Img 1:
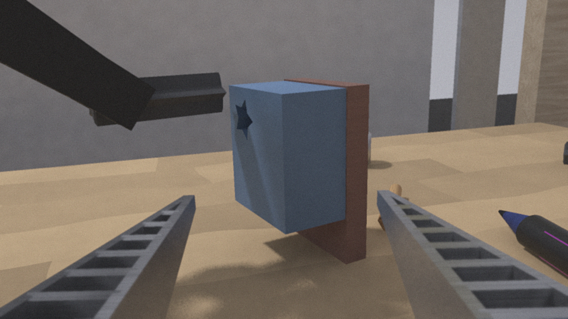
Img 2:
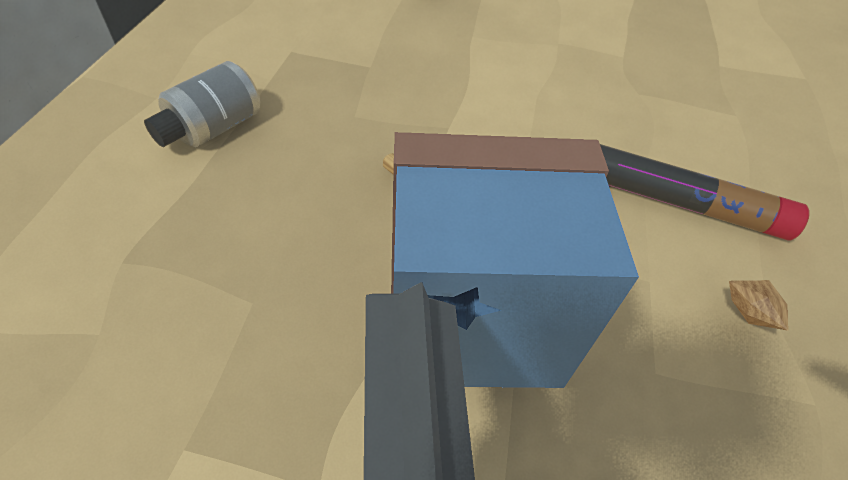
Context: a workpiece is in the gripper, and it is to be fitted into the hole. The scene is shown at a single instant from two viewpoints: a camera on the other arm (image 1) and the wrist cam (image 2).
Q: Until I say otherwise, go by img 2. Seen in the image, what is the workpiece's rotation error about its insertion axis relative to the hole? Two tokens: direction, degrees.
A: anticlockwise 3
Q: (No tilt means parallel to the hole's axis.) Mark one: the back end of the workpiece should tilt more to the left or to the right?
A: left
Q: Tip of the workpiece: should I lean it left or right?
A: Right.
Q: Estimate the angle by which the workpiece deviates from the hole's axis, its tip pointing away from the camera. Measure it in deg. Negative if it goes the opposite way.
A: 0
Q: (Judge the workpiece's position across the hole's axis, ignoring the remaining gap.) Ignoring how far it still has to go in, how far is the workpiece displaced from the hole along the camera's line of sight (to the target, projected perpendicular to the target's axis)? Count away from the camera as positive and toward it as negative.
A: -15 mm
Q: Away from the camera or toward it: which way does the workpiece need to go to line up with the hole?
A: away
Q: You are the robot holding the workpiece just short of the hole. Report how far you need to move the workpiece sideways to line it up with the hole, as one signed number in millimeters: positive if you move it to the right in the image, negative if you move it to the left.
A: +12 mm
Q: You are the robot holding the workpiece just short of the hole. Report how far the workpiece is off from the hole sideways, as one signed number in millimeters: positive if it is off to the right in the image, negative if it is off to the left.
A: -12 mm
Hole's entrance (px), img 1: [243, 119]
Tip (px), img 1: [219, 92]
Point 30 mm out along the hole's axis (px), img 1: [187, 125]
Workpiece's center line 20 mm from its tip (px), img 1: [183, 95]
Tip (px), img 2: [407, 304]
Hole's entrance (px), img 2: [458, 309]
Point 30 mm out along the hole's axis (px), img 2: [465, 428]
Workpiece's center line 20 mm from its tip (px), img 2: [411, 390]
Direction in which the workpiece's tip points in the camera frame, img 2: [-0.06, -0.78, 0.63]
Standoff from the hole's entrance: 7 mm
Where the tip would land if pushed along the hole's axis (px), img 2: [407, 278]
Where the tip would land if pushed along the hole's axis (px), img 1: [231, 91]
